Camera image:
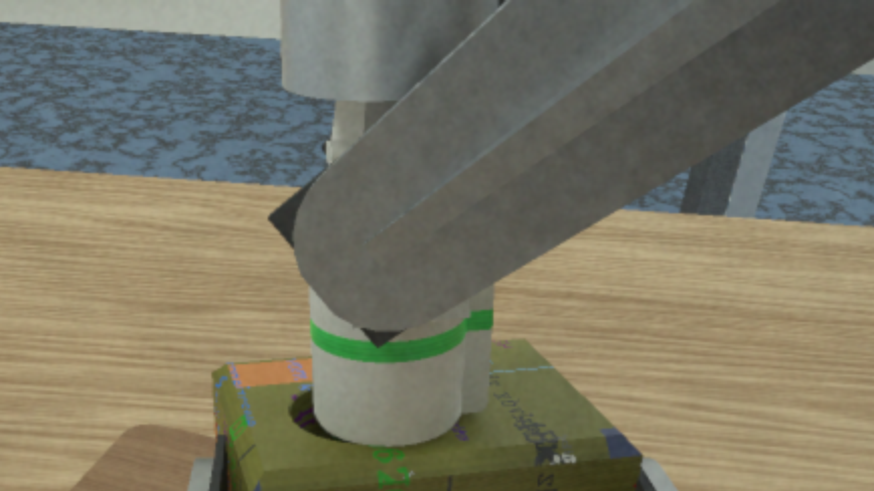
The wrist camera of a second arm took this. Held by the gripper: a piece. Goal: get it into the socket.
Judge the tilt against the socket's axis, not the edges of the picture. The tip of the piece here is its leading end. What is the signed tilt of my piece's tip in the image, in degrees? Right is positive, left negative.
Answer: 2°

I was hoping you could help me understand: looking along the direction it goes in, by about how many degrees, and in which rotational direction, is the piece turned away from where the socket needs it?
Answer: 3° clockwise

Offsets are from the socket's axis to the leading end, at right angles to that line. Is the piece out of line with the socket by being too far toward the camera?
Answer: Yes

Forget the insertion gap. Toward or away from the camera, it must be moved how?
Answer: Away from the camera

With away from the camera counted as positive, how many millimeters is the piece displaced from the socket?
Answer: -2.1 mm

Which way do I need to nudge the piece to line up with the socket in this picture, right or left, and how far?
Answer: Left, 3.3 mm

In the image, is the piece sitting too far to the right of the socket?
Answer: Yes

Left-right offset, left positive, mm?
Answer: -3.3 mm
